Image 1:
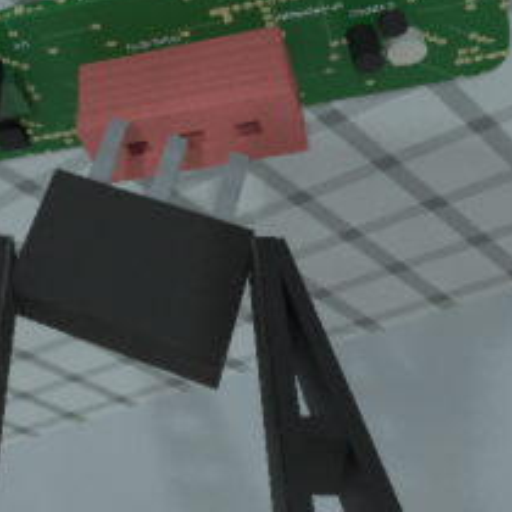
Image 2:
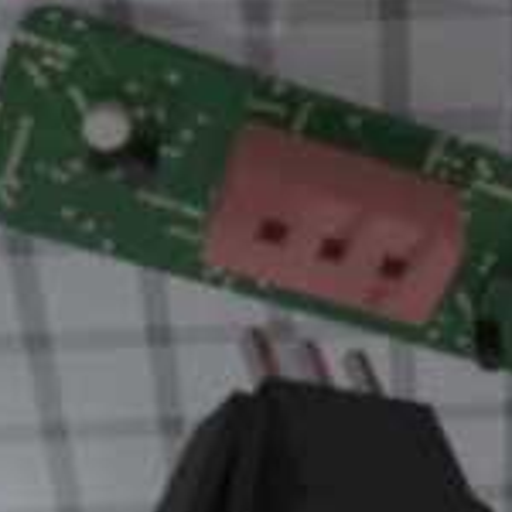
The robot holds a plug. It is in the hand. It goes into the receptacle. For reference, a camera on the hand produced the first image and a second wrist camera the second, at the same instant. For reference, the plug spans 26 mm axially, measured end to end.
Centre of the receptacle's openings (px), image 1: (193, 140)
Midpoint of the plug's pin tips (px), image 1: (178, 141)
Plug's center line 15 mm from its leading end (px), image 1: (142, 247)
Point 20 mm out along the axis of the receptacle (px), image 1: (206, 275)
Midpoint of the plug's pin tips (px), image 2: (303, 345)
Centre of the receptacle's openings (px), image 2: (333, 252)
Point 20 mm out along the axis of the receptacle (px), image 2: (328, 369)
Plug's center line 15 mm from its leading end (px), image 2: (343, 446)
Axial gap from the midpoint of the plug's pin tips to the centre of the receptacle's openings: 6 mm
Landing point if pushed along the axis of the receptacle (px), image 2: (306, 310)
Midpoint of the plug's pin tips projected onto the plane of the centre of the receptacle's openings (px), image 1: (175, 100)

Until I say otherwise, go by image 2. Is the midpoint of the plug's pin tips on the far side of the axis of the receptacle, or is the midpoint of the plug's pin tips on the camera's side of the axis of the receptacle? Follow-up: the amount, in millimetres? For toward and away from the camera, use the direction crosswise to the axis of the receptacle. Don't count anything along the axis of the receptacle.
9 mm to the far side

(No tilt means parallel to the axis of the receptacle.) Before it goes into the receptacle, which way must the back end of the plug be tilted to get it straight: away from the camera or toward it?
The back end must be tilted 7° toward the camera.

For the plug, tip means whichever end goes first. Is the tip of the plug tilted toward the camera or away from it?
toward

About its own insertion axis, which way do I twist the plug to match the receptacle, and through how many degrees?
Counterclockwise, through 14 degrees.

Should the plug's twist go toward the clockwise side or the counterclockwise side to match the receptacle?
counterclockwise

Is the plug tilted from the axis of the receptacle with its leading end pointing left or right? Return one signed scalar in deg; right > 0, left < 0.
-20

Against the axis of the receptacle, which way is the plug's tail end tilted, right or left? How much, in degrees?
20° right
